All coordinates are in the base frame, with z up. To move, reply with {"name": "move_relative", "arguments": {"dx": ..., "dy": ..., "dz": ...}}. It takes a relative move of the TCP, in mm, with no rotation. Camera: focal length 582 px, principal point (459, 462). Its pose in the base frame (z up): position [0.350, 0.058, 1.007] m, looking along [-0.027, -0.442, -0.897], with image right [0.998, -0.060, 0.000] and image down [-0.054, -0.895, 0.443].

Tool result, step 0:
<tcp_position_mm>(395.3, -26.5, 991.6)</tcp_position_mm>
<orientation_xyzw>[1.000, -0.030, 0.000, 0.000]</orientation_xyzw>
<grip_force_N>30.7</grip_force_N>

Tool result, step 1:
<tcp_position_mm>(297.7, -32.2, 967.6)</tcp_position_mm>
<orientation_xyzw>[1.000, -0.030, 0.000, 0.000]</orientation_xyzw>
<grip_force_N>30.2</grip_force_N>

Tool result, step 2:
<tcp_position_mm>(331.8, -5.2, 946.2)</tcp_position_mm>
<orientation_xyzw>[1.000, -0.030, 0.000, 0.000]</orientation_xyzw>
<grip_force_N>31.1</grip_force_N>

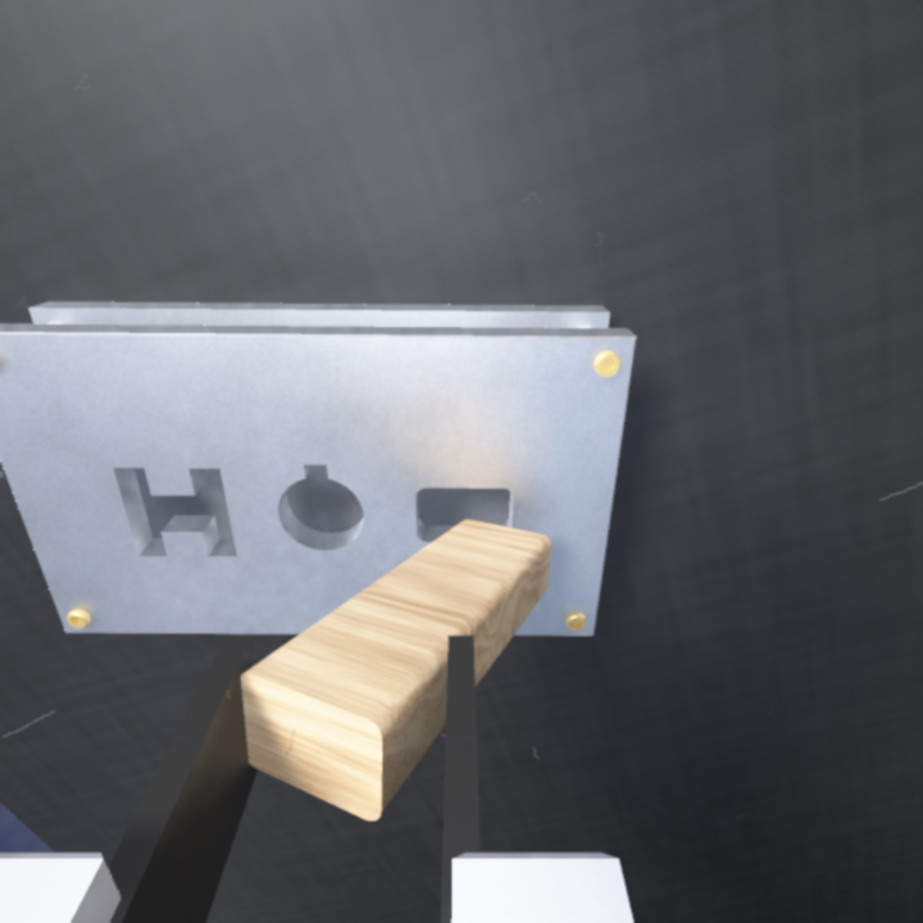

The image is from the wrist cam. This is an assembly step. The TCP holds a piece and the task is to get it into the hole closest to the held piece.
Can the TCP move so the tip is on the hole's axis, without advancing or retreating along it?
{"name": "move_relative", "arguments": {"dx": -8.3, "dy": 5.7, "dz": 0.0}}
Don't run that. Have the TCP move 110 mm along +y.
{"name": "move_relative", "arguments": {"dx": 0.0, "dy": 110.0, "dz": 0.0}}
